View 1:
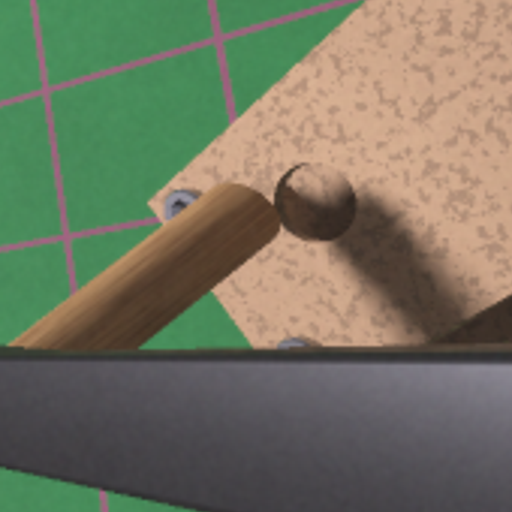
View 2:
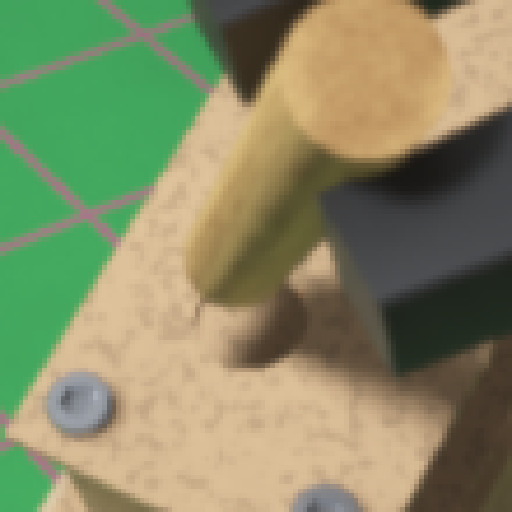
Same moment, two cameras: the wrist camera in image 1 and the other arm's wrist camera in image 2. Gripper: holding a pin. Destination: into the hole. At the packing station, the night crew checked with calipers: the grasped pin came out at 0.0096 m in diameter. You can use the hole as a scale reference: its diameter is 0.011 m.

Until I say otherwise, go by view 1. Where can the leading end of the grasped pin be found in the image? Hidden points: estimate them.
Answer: (241, 213)

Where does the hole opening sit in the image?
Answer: (313, 202)

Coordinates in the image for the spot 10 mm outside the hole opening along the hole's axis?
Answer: (254, 211)

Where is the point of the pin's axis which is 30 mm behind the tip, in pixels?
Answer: (85, 336)

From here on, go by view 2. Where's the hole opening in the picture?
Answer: (251, 318)

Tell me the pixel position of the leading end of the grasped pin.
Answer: (235, 257)

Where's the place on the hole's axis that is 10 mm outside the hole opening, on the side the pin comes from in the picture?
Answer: (237, 270)

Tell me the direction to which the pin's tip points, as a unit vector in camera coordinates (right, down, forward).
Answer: [0.01, 0.09, 1.00]

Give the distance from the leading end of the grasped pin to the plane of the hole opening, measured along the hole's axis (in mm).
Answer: 12.4 mm

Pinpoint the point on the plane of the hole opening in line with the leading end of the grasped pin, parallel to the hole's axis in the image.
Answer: (252, 317)

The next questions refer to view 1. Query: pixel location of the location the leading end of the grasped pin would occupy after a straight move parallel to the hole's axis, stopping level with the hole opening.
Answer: (314, 202)

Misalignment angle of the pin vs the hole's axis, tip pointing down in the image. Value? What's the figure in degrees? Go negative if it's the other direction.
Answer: -24

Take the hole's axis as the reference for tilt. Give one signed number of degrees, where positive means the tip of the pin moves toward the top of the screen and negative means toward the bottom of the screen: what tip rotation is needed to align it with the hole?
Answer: -24

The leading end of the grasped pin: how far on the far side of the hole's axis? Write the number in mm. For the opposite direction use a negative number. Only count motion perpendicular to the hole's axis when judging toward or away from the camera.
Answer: -0.2

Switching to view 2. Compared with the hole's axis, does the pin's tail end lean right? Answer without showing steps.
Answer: yes
